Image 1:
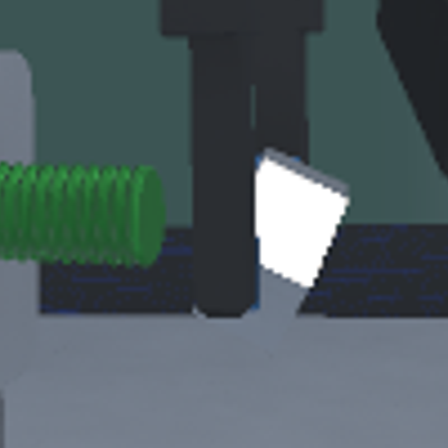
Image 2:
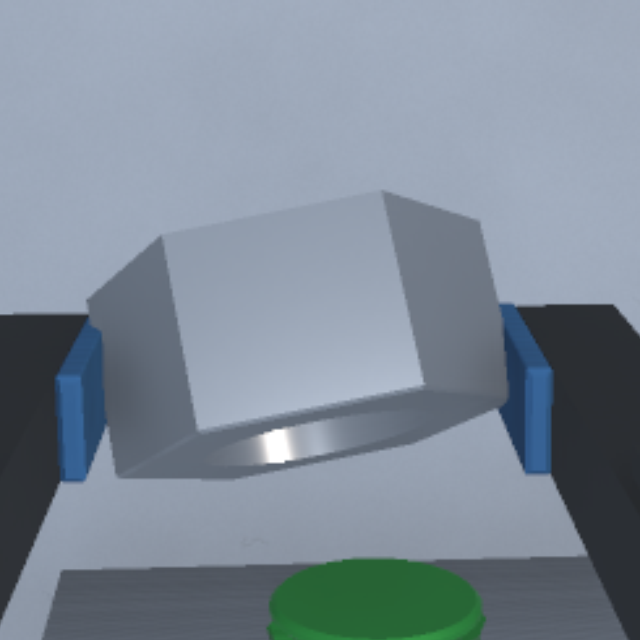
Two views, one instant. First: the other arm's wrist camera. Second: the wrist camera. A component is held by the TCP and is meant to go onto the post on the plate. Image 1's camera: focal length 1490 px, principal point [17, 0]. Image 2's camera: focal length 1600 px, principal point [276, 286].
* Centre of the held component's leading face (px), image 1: [229, 226]
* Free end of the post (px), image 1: [151, 215]
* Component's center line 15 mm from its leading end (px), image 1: [301, 262]
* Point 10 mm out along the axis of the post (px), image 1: [201, 217]
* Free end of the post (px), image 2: [375, 596]
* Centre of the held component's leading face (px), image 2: [318, 439]
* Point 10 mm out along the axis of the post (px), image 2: [374, 491]
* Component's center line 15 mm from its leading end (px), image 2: [286, 280]
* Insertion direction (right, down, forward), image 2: [0.02, 0.98, 0.22]
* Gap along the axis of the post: 1.42 cm
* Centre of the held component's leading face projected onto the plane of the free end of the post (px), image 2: [320, 586]
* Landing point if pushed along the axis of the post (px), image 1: [159, 224]
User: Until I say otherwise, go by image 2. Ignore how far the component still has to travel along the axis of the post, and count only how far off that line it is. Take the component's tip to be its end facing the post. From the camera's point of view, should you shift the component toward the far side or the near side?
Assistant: The near side
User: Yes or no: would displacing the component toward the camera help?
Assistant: Yes
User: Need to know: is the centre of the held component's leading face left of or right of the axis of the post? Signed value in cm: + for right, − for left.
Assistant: -0.49
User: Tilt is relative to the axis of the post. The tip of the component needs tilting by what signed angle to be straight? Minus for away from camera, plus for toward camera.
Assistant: -26°
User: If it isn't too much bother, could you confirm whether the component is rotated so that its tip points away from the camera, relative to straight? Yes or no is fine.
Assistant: No
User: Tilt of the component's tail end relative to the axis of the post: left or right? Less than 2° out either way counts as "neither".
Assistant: Left
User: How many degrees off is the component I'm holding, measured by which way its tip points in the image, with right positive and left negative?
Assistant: 11°
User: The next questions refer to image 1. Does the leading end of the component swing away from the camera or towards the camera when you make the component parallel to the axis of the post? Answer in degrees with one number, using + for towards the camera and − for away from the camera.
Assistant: -15
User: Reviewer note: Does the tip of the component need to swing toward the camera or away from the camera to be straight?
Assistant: The tip needs to swing 15° away from the camera.
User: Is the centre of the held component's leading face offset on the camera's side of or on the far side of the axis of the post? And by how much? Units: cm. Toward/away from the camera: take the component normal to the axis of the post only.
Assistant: Far side, 0.51 cm
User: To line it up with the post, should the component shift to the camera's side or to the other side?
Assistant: the camera's side
